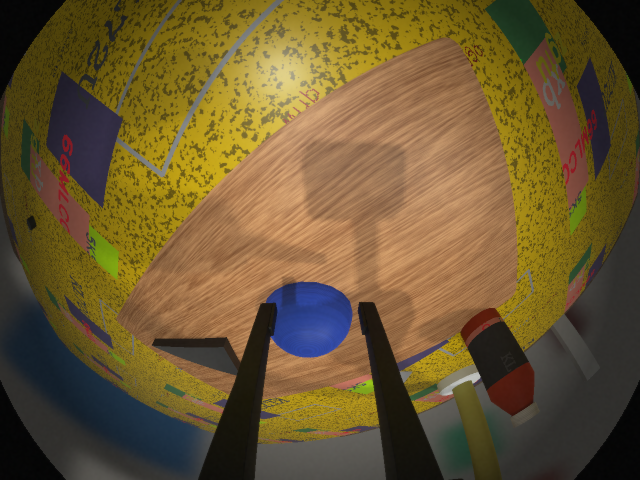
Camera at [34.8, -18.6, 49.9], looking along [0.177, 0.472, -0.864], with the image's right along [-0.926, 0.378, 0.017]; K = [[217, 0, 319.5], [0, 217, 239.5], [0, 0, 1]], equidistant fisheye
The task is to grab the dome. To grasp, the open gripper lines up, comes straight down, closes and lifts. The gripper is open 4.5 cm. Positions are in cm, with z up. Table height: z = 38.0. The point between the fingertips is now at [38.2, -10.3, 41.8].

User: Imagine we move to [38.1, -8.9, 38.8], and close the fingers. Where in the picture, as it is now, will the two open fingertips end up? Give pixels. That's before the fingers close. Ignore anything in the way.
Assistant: [293, 287] and [358, 286]

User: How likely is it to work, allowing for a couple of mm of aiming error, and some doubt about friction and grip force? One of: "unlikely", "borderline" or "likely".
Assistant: unlikely
